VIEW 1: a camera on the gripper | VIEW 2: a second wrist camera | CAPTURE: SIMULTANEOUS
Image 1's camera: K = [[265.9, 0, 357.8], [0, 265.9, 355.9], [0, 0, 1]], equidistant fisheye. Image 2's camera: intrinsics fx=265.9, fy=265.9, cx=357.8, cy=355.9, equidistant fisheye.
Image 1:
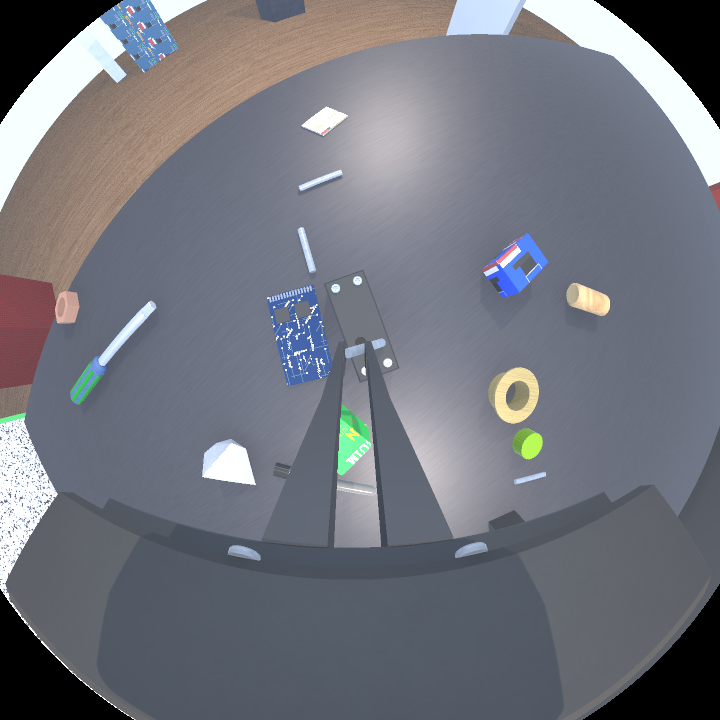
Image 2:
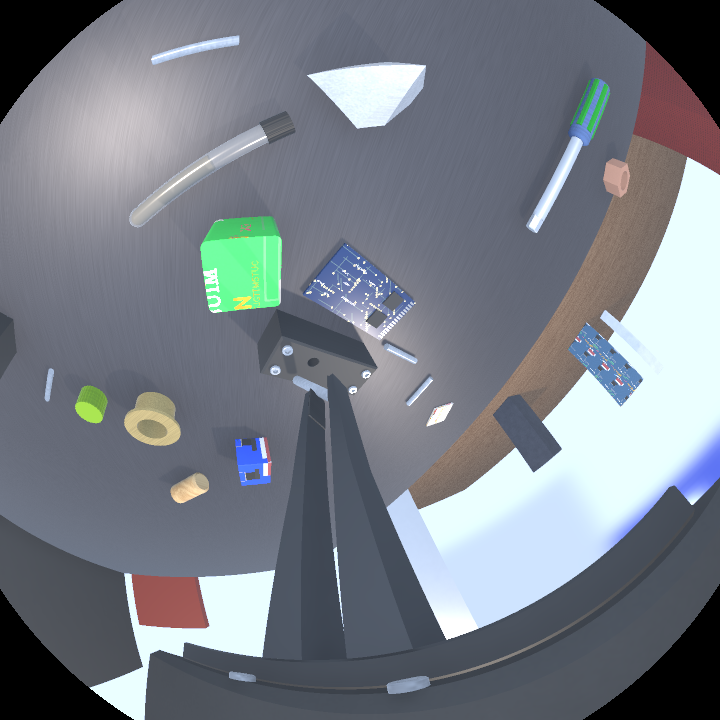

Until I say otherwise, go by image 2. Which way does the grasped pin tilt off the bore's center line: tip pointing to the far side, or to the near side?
Far side

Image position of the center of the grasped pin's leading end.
(296, 380)

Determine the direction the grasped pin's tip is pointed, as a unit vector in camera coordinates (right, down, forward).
[-0.64, -0.15, 0.75]

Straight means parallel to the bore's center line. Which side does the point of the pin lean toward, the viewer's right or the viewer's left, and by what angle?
The viewer's left, 24°

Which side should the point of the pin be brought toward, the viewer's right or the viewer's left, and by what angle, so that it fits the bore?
The viewer's right, 24°

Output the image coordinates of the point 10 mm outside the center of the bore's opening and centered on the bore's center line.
(318, 376)

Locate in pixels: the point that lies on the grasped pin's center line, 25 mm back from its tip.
(324, 393)

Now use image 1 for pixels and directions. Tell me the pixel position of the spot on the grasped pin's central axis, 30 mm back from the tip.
(351, 352)

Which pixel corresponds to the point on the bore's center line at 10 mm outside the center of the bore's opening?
(360, 342)

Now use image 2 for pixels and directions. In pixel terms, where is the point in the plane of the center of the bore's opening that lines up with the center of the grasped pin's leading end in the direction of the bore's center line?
(295, 375)

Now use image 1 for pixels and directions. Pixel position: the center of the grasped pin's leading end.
(382, 342)

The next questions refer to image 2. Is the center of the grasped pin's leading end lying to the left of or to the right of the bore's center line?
Left

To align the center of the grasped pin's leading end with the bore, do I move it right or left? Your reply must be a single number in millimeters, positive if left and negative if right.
-10.3

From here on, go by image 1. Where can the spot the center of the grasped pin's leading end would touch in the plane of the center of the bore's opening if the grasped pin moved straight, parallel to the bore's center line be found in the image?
(381, 342)

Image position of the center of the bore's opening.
(360, 342)

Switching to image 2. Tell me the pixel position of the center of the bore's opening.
(313, 362)

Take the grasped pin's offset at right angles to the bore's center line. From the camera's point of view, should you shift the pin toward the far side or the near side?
The near side
